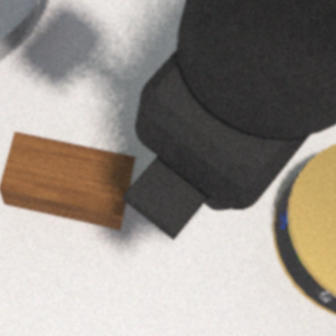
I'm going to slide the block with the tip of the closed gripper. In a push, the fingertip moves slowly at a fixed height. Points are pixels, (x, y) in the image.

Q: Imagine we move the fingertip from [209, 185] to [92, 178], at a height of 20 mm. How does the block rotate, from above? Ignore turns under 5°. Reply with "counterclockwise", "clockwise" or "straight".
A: straight
